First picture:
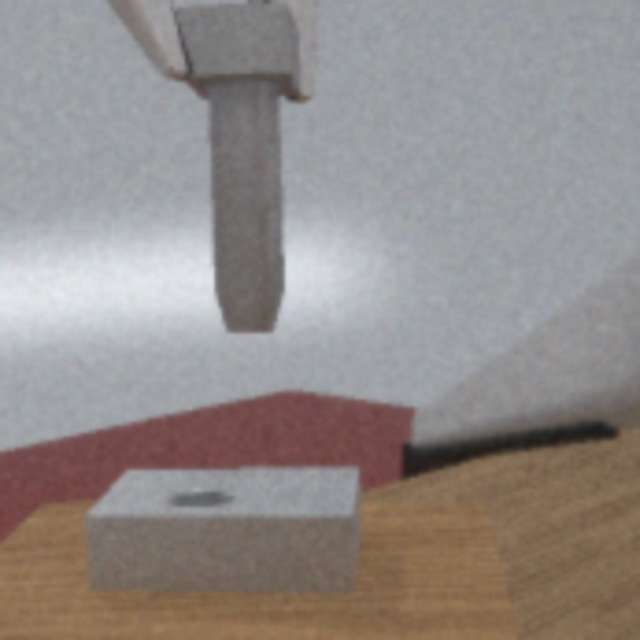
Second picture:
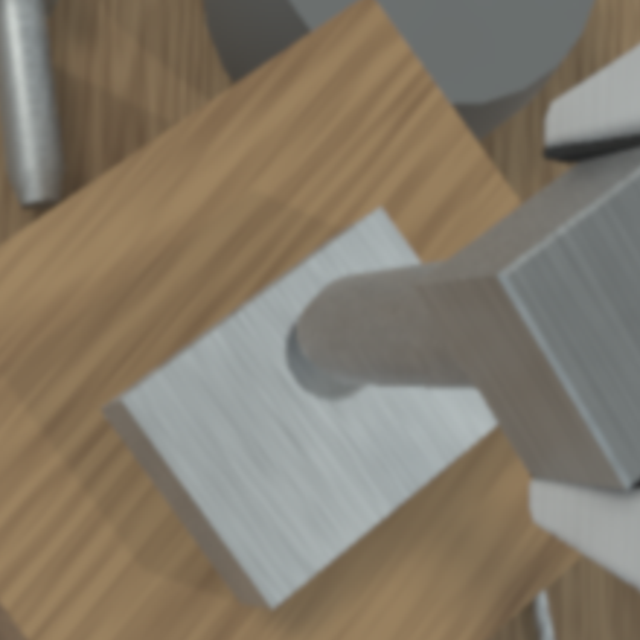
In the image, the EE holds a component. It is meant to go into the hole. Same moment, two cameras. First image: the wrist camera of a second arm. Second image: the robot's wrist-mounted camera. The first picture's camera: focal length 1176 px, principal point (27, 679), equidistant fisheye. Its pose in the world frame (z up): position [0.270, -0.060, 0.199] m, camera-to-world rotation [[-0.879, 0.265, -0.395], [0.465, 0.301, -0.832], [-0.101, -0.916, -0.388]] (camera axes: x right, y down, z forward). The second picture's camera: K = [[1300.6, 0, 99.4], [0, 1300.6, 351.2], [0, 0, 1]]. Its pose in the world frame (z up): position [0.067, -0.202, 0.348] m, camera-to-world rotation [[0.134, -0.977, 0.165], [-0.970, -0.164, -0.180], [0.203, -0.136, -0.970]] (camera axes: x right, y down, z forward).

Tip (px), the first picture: (250, 332)
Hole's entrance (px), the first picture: (201, 497)
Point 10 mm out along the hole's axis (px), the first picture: (198, 457)
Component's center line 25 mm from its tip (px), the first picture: (247, 222)
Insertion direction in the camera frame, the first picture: [0.10, 0.92, 0.39]
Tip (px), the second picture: (329, 331)
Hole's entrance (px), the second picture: (331, 352)
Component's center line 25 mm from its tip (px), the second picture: (410, 326)
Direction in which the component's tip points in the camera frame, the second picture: [-0.25, 0.01, 0.97]
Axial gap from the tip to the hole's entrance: 40.6 mm
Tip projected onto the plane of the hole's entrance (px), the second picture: (244, 365)
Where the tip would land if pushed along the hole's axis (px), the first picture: (259, 505)
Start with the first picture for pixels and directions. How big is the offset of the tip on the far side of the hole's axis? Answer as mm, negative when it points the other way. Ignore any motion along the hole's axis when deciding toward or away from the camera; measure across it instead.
-9.8
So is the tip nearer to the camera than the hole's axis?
Yes
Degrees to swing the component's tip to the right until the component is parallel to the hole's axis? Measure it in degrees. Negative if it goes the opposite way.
3
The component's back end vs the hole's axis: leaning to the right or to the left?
Right
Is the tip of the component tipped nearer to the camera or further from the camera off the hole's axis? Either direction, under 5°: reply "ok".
Nearer
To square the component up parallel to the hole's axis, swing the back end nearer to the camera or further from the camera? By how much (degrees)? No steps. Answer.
7° nearer
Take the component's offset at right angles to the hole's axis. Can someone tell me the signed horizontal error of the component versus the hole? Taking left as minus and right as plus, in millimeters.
+13.8 mm
